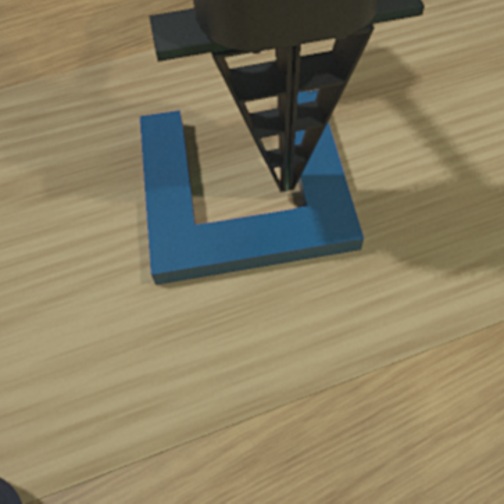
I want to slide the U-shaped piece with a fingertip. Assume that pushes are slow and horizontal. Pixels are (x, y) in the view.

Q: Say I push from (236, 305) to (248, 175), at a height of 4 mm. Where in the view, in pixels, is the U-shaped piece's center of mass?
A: (246, 192)

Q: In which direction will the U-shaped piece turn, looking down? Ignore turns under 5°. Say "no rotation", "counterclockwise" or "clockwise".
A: no rotation
